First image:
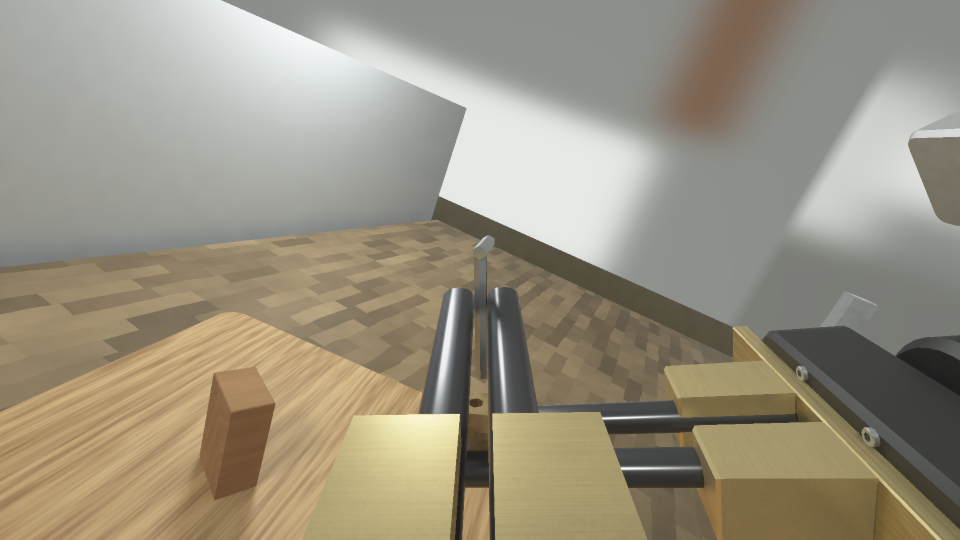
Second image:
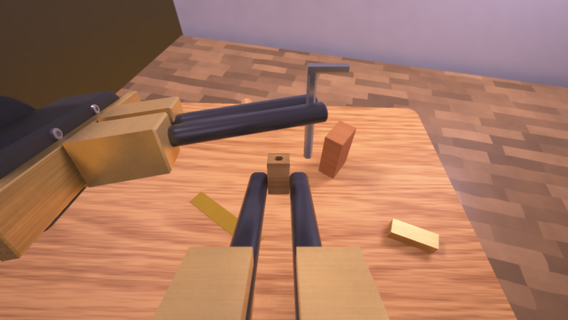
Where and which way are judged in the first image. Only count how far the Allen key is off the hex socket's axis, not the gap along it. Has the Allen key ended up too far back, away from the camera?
Yes

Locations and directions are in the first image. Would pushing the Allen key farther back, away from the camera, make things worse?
Yes

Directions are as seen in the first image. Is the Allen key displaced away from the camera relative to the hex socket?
Yes

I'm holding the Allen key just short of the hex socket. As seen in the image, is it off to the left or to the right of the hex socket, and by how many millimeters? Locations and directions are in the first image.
To the right, 2 mm
